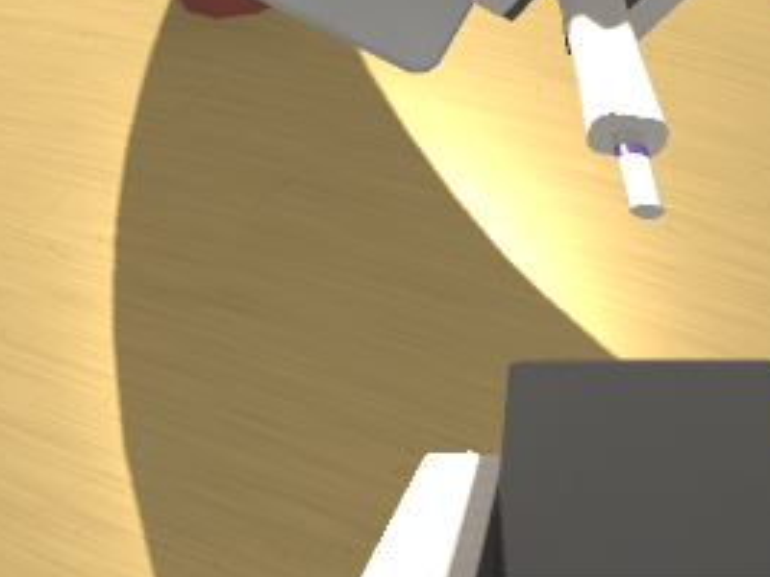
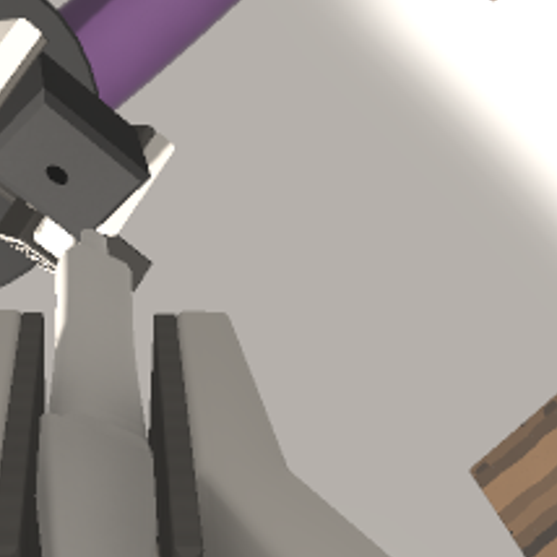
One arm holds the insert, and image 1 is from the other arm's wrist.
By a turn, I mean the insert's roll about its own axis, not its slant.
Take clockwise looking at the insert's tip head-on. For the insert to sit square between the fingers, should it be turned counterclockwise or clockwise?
clockwise
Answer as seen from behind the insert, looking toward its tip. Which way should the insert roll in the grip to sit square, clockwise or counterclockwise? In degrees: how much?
counterclockwise, 24°
